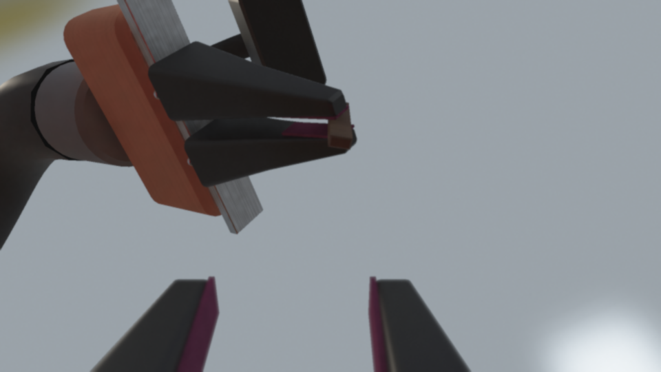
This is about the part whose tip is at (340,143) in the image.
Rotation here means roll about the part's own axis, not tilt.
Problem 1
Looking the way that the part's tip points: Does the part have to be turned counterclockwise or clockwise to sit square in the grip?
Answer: Clockwise
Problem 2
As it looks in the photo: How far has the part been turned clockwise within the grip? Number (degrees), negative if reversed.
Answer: 27
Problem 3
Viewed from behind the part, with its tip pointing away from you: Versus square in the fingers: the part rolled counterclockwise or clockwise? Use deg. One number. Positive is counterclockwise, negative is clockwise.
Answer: 27
